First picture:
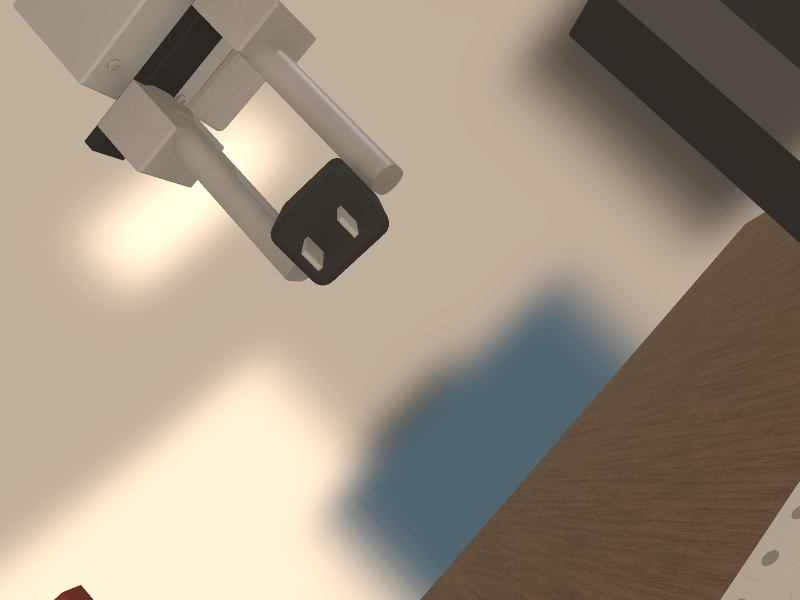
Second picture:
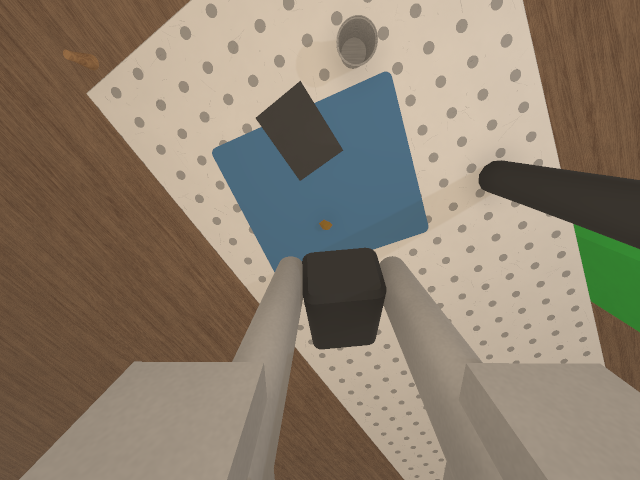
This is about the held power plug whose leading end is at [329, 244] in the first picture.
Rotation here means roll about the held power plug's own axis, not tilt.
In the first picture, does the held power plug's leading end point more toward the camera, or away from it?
Toward
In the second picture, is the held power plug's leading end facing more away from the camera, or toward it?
Away
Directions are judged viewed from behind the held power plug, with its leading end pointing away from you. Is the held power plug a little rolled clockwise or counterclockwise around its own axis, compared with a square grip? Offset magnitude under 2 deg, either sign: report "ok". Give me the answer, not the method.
Counterclockwise
